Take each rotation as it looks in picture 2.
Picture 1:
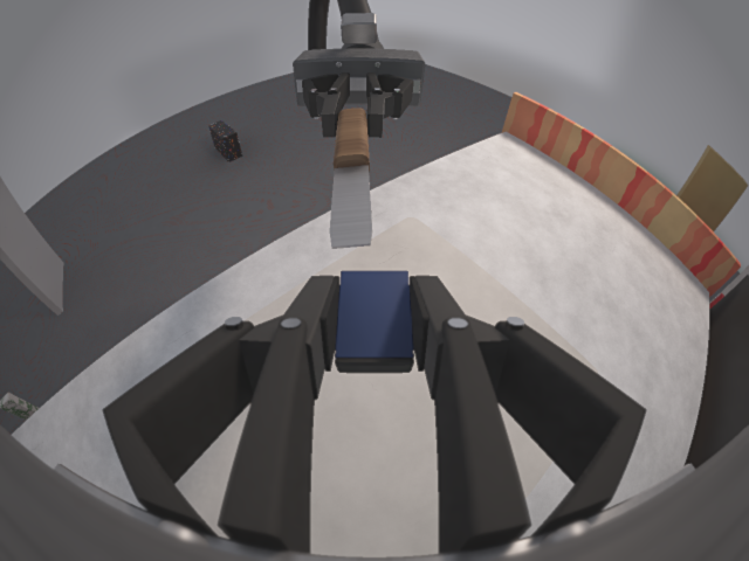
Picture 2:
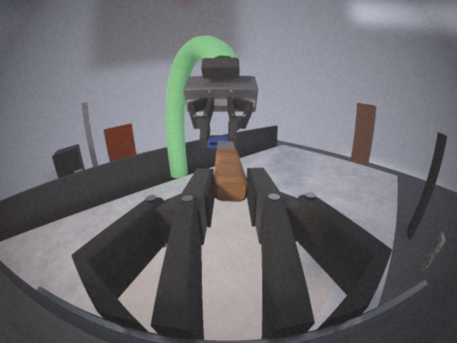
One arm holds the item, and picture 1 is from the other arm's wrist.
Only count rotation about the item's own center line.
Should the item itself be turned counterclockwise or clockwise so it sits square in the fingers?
Counterclockwise
